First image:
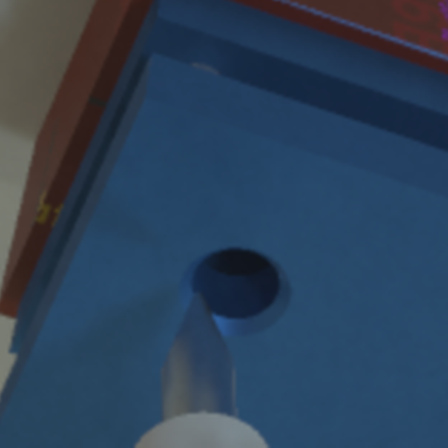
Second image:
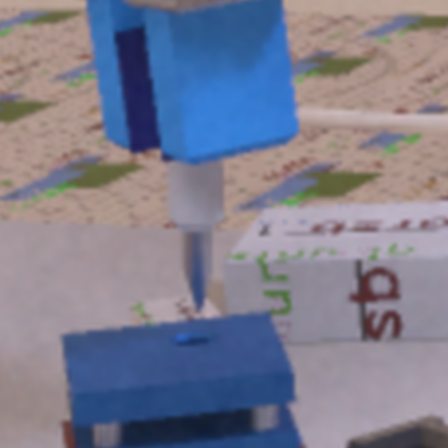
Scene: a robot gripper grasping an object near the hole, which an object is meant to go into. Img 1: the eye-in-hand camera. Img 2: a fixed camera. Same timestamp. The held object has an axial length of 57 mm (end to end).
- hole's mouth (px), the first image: (235, 292)
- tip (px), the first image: (198, 296)
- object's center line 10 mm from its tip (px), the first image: (198, 388)
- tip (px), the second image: (199, 312)
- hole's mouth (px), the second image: (193, 338)
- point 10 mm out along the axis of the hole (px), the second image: (188, 284)
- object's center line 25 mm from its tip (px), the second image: (195, 177)
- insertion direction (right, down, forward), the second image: [0.07, 0.92, 0.38]
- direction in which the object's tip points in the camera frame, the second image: [0.00, 0.91, 0.42]
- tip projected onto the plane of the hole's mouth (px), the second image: (201, 332)
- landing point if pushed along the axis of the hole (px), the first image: (200, 263)
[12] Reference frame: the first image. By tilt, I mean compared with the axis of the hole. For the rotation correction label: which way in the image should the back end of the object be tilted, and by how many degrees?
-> Left, 4°
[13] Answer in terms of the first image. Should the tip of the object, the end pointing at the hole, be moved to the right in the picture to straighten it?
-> Yes
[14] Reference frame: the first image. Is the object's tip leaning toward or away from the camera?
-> It's leaning away from the camera.
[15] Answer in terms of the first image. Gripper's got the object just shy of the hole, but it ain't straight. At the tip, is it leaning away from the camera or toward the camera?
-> Away
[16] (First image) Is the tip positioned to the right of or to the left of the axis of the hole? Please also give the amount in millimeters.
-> left, 2.9 mm
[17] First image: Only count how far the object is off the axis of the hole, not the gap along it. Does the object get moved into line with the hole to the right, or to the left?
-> right
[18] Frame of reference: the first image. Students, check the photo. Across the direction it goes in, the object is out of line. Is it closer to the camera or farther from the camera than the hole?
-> Closer
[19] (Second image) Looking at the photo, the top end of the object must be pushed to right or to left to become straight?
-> left
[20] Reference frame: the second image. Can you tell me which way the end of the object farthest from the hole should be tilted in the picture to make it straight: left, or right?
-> Left
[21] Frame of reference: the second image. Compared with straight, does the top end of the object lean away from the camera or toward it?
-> toward
